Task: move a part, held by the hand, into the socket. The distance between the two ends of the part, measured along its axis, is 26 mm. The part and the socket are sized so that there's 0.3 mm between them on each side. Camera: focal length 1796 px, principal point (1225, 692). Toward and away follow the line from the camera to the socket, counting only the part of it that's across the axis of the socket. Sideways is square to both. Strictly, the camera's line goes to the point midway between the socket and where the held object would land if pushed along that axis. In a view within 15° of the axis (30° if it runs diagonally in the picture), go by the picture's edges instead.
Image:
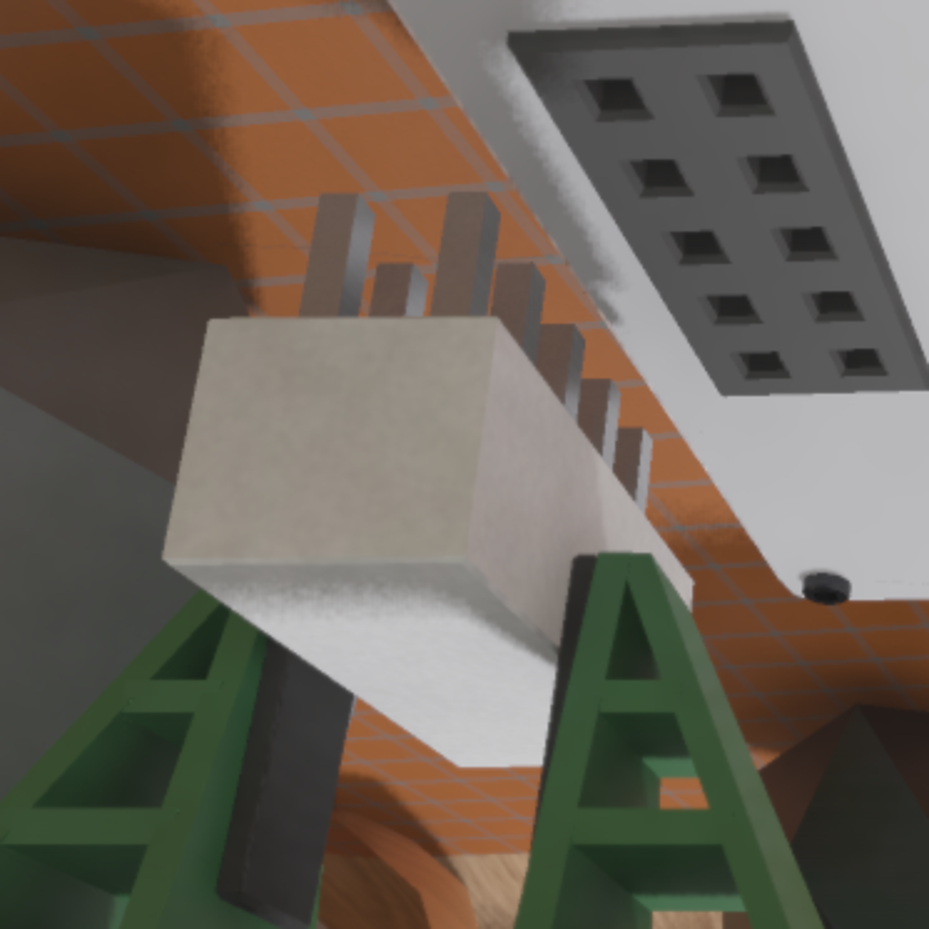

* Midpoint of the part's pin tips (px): (507, 332)
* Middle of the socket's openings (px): (750, 246)
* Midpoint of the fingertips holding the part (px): (468, 580)
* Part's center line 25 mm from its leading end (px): (462, 661)
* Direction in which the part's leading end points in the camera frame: [-0.01, -0.95, 0.32]
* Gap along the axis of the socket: 0.007 m
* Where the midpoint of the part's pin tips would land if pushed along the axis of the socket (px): (520, 254)
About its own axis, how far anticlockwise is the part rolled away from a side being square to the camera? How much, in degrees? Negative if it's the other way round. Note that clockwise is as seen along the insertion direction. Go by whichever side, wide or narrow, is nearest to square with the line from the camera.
+24.1
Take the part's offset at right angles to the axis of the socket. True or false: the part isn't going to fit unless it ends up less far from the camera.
True
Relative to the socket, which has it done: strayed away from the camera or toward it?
away
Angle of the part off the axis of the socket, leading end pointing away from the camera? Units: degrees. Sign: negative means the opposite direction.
-2.4
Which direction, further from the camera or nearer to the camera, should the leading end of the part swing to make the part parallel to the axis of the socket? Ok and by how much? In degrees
Further, 2.4 deg
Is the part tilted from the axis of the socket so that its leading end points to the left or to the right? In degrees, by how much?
Left, 1.4 deg
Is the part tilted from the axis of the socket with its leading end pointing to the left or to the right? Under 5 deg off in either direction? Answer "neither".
neither
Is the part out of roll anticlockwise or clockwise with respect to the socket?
Clockwise
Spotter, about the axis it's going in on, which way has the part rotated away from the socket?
Clockwise
